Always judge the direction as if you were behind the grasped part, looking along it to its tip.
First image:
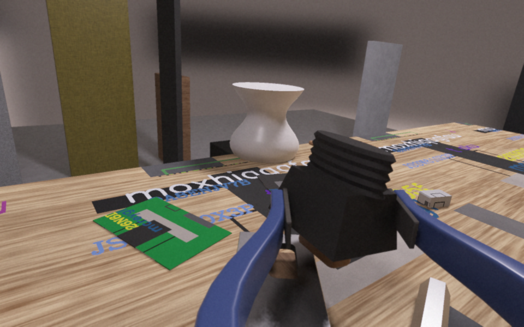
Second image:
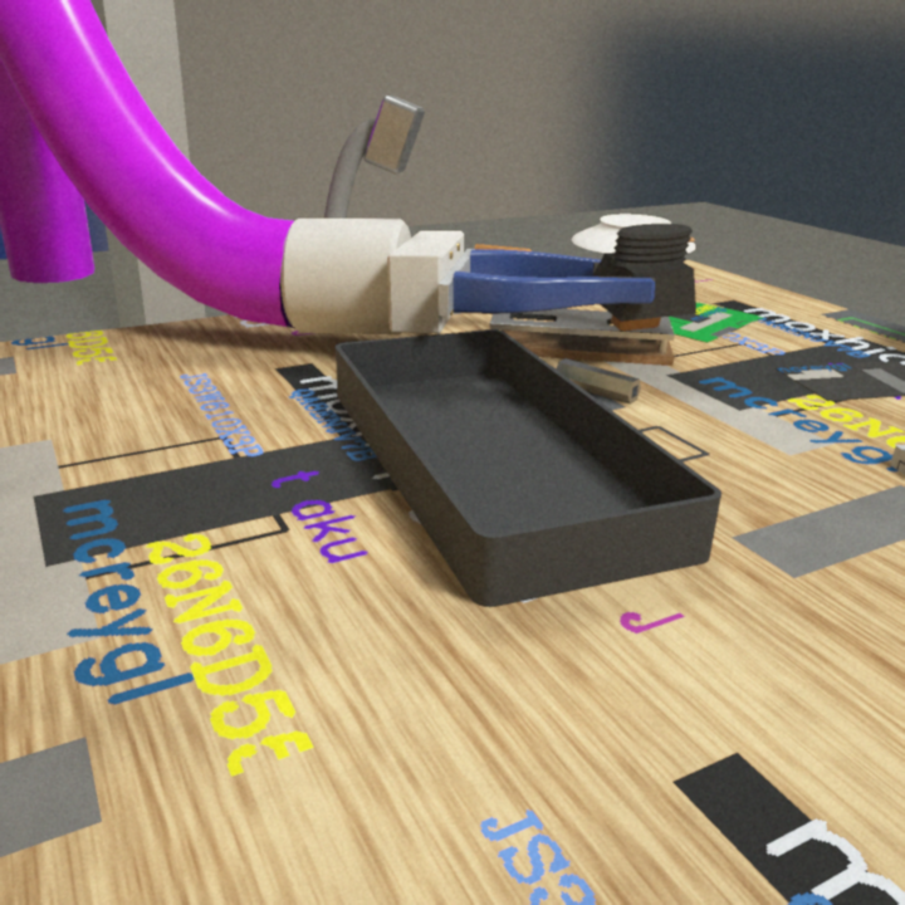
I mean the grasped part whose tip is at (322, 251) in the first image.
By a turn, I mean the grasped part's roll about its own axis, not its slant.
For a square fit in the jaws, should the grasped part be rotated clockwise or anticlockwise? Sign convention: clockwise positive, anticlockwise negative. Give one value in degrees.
31
